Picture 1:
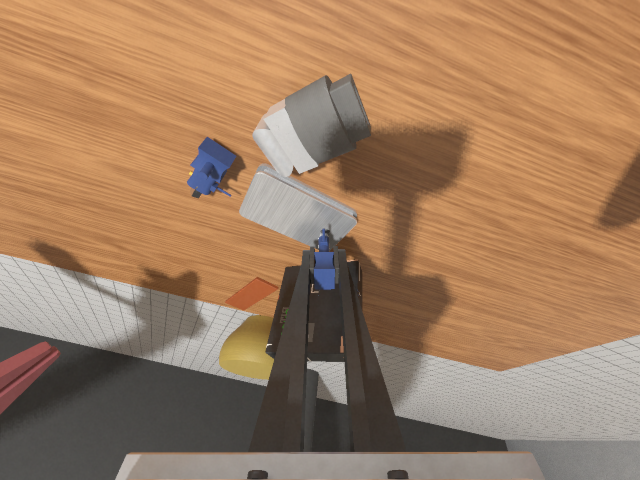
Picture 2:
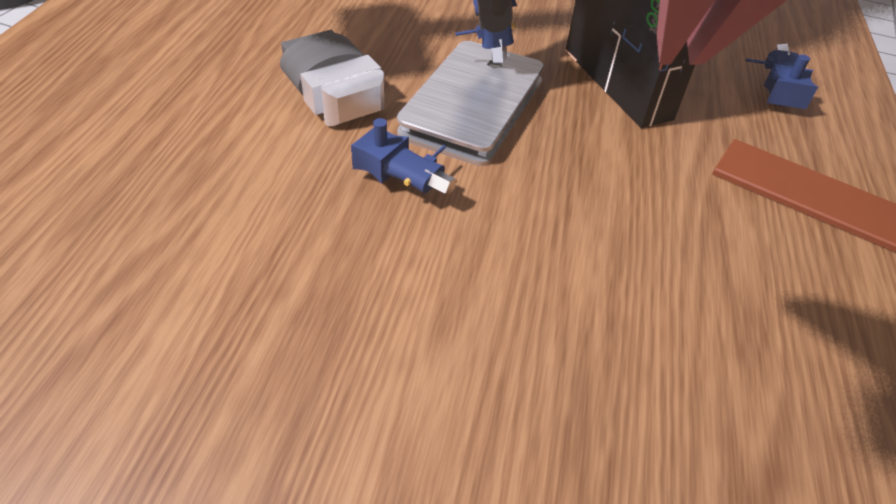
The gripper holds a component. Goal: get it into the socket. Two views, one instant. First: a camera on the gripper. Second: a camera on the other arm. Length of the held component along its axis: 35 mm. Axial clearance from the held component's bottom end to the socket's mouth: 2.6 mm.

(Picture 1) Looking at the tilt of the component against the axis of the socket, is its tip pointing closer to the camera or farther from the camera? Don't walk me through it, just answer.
farther
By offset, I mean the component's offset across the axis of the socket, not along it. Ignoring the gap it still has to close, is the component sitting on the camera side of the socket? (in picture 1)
No
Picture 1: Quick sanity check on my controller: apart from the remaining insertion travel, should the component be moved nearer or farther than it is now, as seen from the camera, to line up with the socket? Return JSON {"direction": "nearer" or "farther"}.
{"direction": "nearer"}
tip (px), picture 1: x=323, y=236
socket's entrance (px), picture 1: x=325, y=232
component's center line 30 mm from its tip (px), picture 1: x=324, y=272
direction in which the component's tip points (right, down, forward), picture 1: [0.00, -0.64, 0.77]
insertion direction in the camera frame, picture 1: [0.11, -0.75, 0.65]
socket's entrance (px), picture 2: x=494, y=64
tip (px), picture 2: x=499, y=59
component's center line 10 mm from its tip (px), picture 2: x=497, y=35
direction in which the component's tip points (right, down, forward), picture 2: [0.12, 0.73, 0.67]
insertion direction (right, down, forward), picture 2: [-0.05, 0.67, 0.74]
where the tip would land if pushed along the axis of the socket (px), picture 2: x=498, y=65
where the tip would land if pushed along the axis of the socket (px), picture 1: x=324, y=233
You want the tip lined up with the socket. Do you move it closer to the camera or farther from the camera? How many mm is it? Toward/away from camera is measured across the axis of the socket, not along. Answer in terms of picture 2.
0 mm
